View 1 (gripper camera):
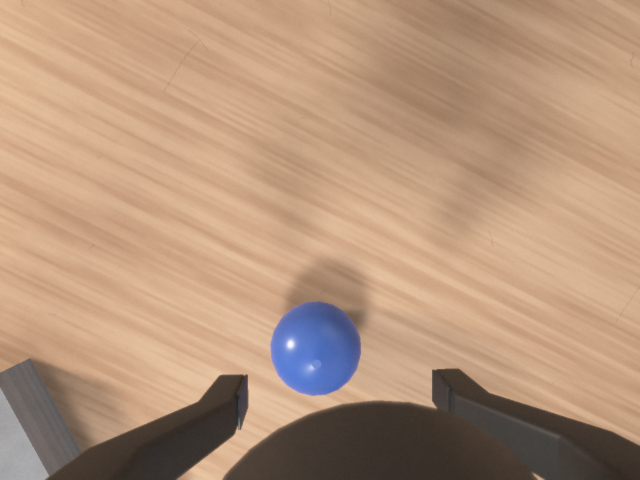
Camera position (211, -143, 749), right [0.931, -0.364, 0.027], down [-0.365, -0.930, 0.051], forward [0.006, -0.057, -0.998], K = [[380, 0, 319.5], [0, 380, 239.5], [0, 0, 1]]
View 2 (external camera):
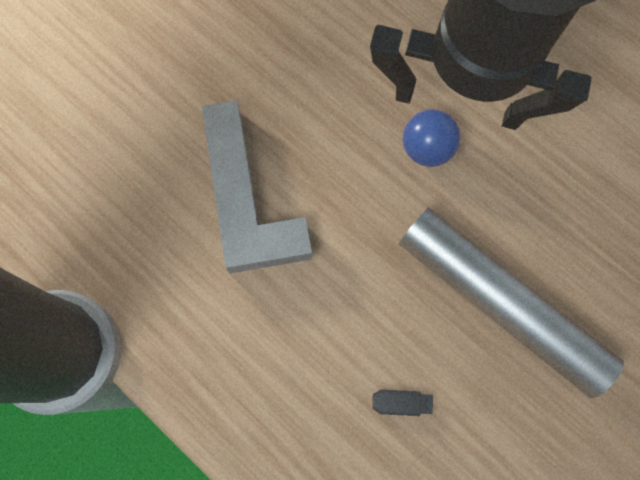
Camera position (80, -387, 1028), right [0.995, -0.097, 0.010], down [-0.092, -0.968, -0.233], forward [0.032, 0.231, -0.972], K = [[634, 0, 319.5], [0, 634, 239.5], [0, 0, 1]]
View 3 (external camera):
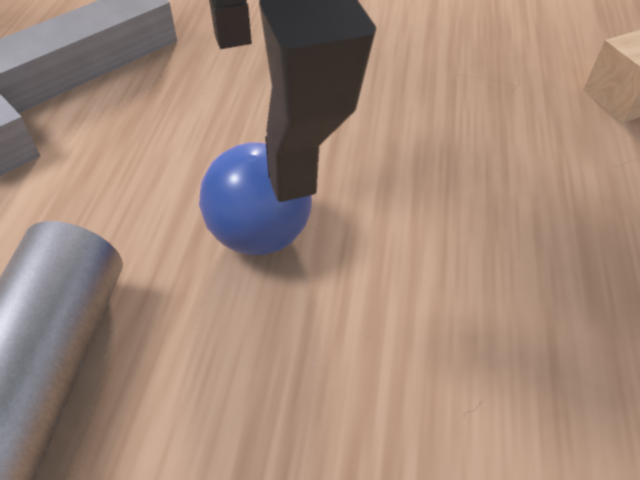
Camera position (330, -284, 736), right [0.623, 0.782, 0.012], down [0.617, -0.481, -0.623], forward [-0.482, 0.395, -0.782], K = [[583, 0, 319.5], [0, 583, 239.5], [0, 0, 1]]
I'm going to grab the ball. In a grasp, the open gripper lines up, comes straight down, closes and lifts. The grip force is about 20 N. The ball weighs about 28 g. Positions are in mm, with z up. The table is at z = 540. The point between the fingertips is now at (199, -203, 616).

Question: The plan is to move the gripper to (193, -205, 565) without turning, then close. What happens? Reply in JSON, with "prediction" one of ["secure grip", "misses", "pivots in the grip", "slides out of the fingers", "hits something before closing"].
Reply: {"prediction": "secure grip"}

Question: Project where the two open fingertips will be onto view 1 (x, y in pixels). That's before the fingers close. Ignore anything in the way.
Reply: (253, 352) and (388, 348)
